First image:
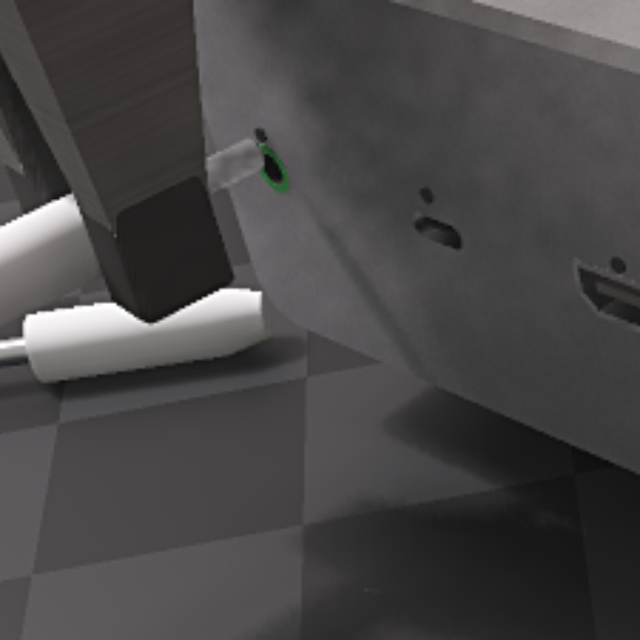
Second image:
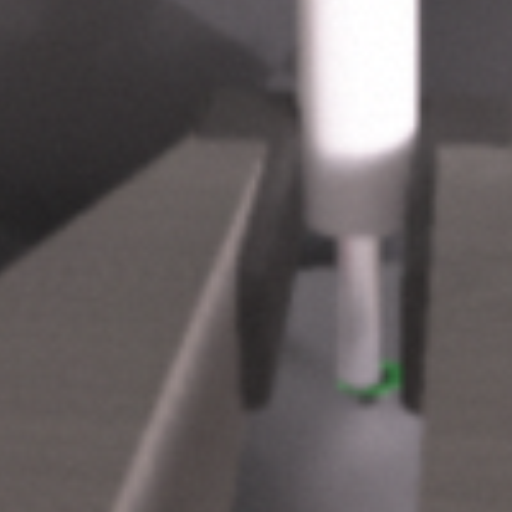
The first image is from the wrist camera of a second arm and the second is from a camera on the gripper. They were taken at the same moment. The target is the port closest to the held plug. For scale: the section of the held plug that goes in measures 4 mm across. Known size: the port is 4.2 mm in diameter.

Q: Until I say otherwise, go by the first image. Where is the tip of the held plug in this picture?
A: (258, 151)
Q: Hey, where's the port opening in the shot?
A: (272, 169)
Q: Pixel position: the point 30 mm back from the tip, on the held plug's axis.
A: (57, 249)
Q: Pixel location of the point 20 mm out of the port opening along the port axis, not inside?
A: (152, 239)
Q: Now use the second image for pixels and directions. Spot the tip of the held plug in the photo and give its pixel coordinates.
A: (359, 381)
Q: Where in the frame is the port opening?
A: (371, 377)
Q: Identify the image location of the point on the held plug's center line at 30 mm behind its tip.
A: (357, 94)
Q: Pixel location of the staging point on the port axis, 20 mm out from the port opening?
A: (346, 195)
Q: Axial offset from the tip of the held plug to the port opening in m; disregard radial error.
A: 0.002 m
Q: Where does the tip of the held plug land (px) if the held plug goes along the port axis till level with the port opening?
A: (361, 395)
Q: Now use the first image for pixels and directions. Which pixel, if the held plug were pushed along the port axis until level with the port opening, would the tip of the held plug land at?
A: (268, 146)
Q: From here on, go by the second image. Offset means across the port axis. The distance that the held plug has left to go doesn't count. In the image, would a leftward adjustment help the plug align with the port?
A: No
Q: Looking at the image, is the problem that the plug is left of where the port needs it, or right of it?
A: It's left of it.
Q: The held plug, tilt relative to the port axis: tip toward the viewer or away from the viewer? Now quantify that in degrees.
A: Away, 1°
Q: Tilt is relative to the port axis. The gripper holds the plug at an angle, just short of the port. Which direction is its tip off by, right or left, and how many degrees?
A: Left, 7 degrees
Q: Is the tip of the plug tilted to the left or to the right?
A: The tip is tilted to the left.
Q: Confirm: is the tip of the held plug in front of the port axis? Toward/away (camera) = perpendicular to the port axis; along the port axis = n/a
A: Yes
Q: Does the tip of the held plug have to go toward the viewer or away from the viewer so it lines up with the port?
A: Away
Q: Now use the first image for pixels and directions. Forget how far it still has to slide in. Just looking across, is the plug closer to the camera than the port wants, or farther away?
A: closer
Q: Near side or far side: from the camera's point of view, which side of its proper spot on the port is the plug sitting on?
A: Near side
